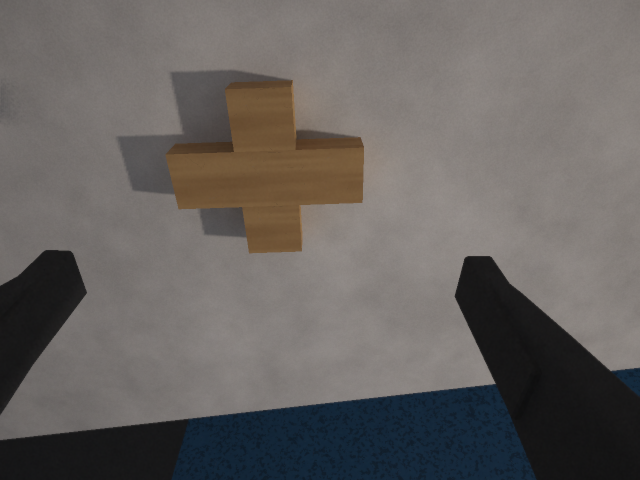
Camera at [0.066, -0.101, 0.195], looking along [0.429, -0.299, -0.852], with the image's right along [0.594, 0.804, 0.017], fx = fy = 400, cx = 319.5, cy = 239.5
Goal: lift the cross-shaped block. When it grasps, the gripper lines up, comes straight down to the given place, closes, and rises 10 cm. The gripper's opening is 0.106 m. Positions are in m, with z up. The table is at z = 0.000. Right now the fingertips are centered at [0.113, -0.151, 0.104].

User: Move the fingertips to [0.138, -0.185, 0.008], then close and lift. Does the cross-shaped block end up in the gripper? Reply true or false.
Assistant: true
